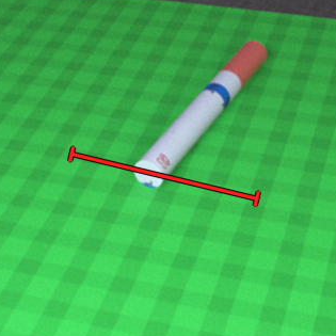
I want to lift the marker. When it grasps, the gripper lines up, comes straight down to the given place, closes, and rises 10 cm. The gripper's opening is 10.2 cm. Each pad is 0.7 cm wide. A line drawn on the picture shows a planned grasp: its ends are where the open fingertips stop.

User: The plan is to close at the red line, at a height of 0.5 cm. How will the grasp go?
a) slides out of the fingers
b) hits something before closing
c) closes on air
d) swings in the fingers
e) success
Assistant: e
